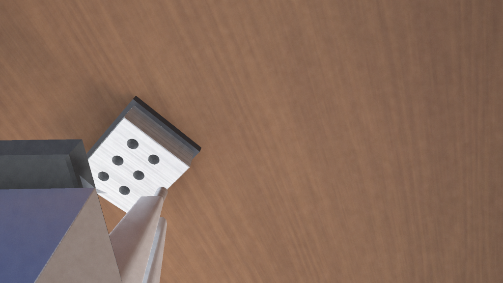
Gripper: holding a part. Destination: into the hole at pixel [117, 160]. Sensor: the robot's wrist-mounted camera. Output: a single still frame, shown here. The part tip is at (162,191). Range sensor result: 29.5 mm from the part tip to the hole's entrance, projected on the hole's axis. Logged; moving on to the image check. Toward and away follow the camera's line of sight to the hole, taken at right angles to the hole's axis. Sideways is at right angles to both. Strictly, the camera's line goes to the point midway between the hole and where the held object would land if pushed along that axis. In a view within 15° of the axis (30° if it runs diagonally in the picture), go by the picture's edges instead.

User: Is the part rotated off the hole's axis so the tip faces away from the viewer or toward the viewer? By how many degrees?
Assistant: Can't tell exactly from this view: somewhere between 12.0° toward and 29.0° away. I'd look again from closer, or from another side.

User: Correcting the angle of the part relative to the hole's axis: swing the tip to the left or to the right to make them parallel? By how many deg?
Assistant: Unclear from this view: somewhere between 34.0° left and 4.0° right. I'd look again from closer, or from another side.

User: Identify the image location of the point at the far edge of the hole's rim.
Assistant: (115,164)

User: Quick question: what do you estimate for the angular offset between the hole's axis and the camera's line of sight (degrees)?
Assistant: 34.8°

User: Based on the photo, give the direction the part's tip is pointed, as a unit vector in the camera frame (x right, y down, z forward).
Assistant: [-0.04, -0.31, 0.95]

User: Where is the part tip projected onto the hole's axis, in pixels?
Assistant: (96,191)

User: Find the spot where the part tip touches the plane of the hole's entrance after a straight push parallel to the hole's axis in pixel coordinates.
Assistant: (173,160)

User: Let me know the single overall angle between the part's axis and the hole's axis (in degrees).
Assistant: 8.2°
